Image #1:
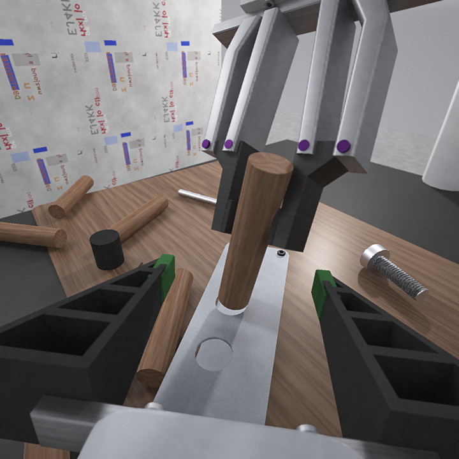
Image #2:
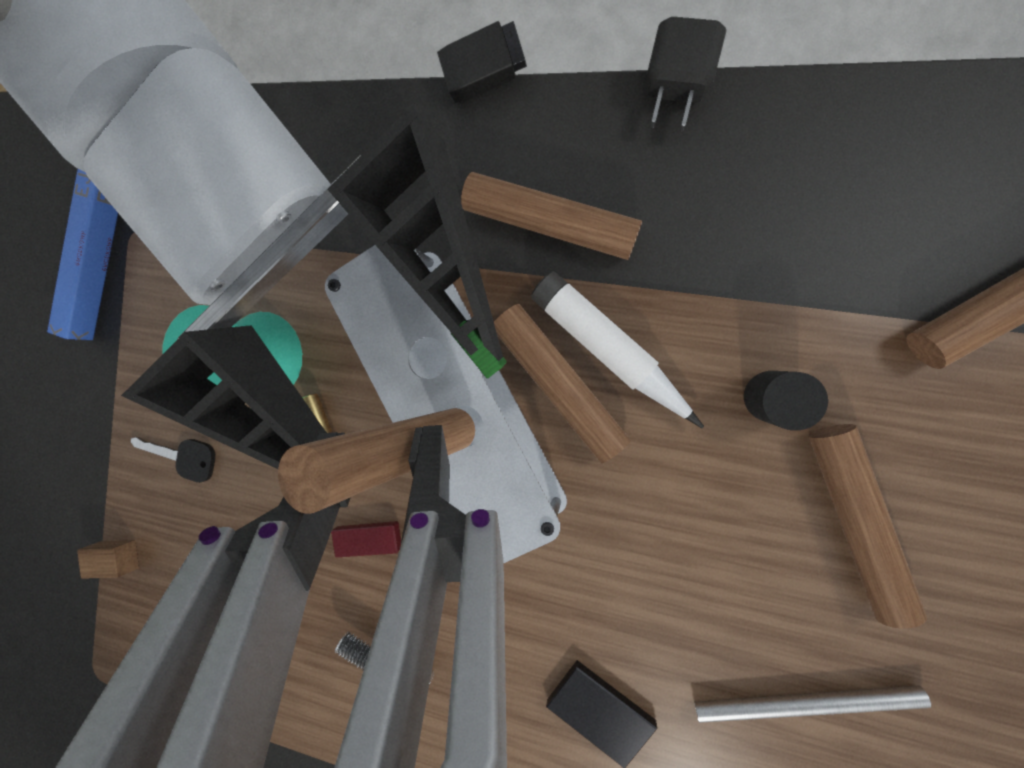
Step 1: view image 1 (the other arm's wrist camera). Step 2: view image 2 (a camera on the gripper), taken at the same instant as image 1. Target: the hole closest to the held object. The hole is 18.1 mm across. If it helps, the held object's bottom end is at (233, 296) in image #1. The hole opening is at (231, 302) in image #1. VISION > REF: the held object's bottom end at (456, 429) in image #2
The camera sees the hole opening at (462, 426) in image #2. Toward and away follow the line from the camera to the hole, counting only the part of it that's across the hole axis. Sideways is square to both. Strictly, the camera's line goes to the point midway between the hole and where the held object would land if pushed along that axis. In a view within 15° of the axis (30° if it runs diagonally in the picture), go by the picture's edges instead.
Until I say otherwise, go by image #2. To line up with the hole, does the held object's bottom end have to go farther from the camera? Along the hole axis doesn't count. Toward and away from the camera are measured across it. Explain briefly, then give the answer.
Image #2: tip at (456, 429), hole at (462, 426)
Image #1: tip at (233, 296), hole at (231, 302)
Let g be the gap along the axis, d the offset away from image #2's camera, and s the offset downward in image #2
s ≈ -0.2 mm
In image #2 it looks 3.0 mm out along the axis: 0.32 g + 0.95 d = 3.0
In image #1 it looks 3.2 mm out along the axis: 0.69 g - 0.2 d + 0.7 s = 3.2
Solving: g = 5.2 mm, d = 1.4 mm
Answer: no
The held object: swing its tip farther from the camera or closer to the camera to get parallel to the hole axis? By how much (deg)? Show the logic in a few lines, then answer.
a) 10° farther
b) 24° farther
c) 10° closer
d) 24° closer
Tip at (456, 429)
50 mm back along its center line: (382, 453)
If it were straight, that would be at (407, 451)
The difference has a component of 25.2 px farther from the camera
At about 2.92 px/mm, that's 25.2 / 2.92 = 8.6 mm
Its tail end leans asin(8.6 / 50) = 10° that way, so its tip points closer to the camera
Answer: a
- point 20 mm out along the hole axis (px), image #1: (232, 276)
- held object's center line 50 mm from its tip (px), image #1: (252, 227)
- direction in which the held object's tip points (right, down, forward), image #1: [-0.15, 0.77, 0.62]
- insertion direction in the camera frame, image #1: [-0.01, 0.85, 0.53]
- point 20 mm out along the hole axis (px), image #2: (447, 433)
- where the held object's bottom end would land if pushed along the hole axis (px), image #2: (460, 427)
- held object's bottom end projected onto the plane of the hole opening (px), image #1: (233, 303)
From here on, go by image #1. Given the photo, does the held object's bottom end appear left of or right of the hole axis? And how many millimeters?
right, 1.3 mm
